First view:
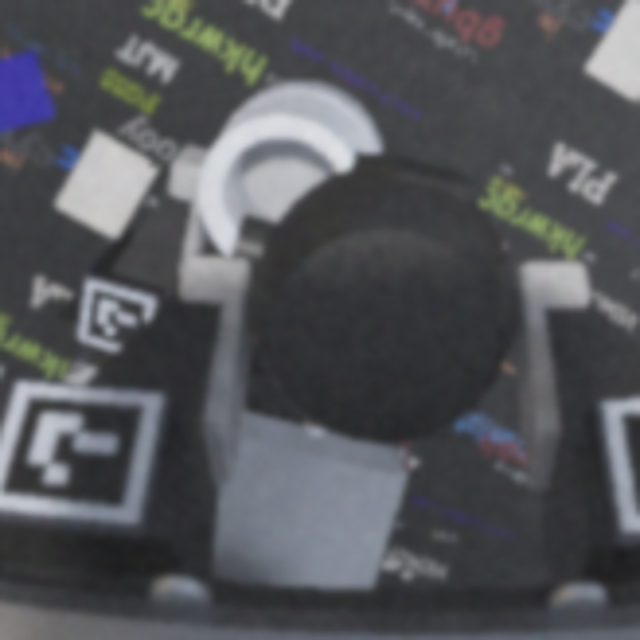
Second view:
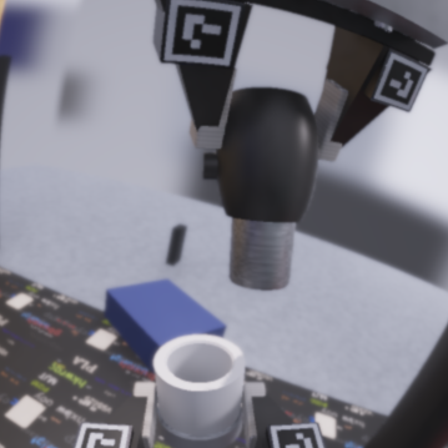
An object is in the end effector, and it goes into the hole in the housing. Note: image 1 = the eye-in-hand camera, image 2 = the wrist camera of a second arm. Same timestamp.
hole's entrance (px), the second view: (199, 359)
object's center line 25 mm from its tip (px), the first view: (384, 263)
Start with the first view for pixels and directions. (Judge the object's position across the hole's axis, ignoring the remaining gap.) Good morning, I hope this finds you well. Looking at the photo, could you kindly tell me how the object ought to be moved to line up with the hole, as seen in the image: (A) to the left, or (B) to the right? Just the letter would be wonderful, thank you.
A
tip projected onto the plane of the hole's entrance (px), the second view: (252, 347)
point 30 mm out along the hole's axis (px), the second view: (199, 284)
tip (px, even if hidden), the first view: (385, 230)
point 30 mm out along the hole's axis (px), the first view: (255, 245)
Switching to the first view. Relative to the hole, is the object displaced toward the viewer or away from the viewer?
Toward the viewer
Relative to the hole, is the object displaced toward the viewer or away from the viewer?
Toward the viewer
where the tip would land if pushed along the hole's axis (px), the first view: (392, 187)
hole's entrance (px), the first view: (281, 198)
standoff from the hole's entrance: 28.1 mm
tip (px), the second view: (259, 280)
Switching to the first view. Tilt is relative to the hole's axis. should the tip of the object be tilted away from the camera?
no
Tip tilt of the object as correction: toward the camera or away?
As correction, the tip should be tilted 7° toward the camera.
